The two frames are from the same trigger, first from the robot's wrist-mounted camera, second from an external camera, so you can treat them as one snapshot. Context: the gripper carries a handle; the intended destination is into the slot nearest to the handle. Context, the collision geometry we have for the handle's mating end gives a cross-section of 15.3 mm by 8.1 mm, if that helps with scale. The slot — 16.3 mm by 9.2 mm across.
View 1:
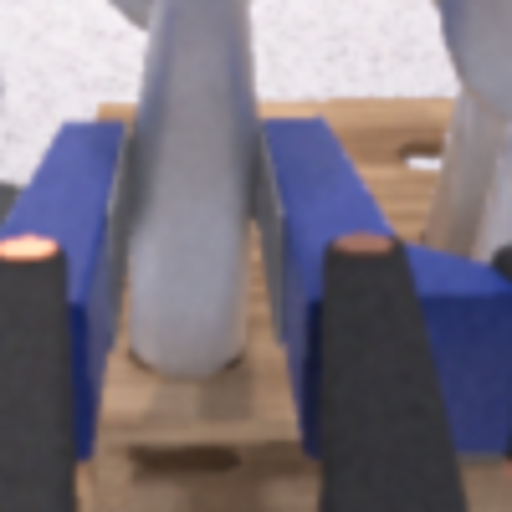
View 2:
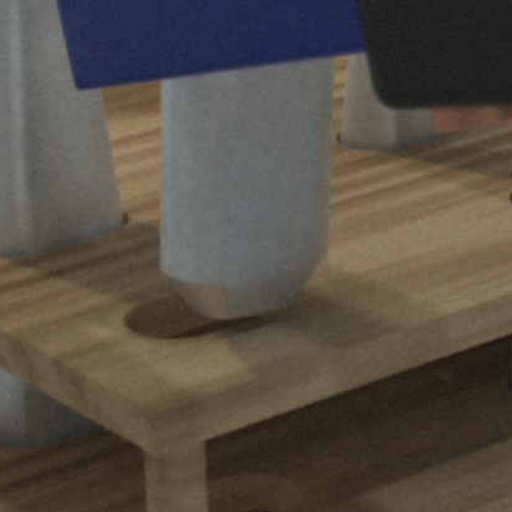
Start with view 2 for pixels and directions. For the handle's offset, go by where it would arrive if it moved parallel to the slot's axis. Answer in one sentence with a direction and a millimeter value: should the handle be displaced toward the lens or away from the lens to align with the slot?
It should be displaced 4.1 mm away from the lens.
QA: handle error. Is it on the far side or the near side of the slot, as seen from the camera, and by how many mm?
Near side, 4.1 mm
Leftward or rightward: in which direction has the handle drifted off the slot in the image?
Rightward
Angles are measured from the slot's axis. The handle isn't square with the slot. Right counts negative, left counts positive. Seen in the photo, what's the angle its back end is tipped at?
-2.9°
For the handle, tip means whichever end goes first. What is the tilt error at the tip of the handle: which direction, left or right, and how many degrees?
Left, 2.9°
